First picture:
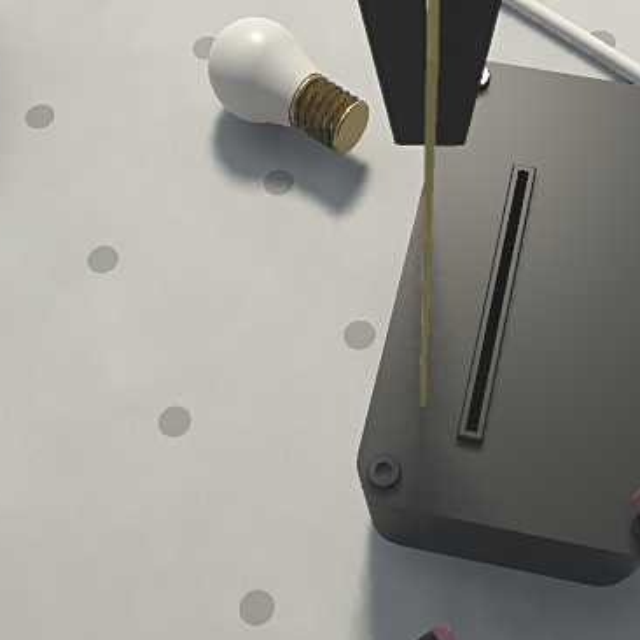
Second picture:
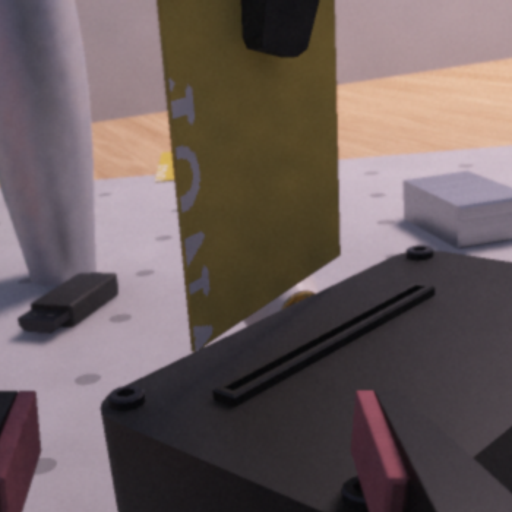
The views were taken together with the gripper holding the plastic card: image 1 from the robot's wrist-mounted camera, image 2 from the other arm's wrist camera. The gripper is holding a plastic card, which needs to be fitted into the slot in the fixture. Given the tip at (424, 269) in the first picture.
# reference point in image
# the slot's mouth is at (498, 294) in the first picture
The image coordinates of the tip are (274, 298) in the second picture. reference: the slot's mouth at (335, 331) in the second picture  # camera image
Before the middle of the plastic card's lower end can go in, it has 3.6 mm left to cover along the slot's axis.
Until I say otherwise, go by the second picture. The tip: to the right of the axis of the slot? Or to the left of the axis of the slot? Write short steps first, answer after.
Tip at (274, 298), slot at (335, 331)
Gap along the axis ≈ 3.6 mm
Pushed straight in, it lands at (276, 316)
Its miss has a component of 57.8 px to the left
Scale that way ≈ 5.46 px/mm
Offset = 57.8 / 5.46 = 10.6 mm
Answer: Left

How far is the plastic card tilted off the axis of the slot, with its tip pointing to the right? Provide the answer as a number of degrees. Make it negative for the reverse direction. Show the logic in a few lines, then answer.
Tip at (274, 298)
30 mm back along its center line: (266, 137)
If it were straight, that would be at (262, 137)
The difference has a component of 3.2 px to the right
At about 5.74 px/mm, that's 3.2 / 5.74 = 0.6 mm
Its back end leans asin(0.6 / 30) = 1° that way, so its tip points to the left
Answer: -1

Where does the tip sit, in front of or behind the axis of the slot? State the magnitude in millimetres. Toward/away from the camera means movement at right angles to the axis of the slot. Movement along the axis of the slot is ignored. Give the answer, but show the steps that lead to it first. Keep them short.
The second picture: tip at (274, 298), slot at (335, 331)
The first picture: tip at (424, 269), slot at (498, 294)
Let g be the gap along the axis, d the offset away from the second picture's camera, and s the offset to the right in the second picture
s ≈ -10.6 mm
In the second picture it looks 6.8 mm out along the axis: 0.92 g + 0.38 d + 0.01 s = 6.8
In the first picture it looks -14.2 mm across the axis (right is positive): -0.62 d + 0.79 s = -14.2
Solving: g = 3.6 mm, d = 9.4 mm
Answer: Behind, 9.4 mm

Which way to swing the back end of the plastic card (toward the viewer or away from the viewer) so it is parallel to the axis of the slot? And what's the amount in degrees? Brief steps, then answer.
If it were straight, the plastic card would be seen about 70° from end-on
It's seen about 69° from end-on
Its back end leans 70 - 69 = 1° toward the viewer, so its tip points away from the viewer
Answer: Away, 1°

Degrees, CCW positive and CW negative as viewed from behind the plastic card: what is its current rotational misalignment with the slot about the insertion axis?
11°

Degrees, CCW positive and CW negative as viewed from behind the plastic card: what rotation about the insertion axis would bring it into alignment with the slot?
-11°
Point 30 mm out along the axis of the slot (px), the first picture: (512, 206)
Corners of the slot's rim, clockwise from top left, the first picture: (518, 170), (529, 172), (477, 431), (464, 429)
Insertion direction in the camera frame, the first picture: [0.01, 0.32, 0.95]
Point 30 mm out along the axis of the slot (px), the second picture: (327, 164)
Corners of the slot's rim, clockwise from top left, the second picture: (224, 387), (415, 285), (425, 286), (234, 390)
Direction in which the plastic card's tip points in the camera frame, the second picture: [0.09, 0.91, 0.40]
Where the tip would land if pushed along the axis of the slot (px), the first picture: (424, 278)

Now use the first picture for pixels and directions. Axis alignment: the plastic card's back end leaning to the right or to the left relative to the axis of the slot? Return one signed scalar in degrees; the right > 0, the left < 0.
1
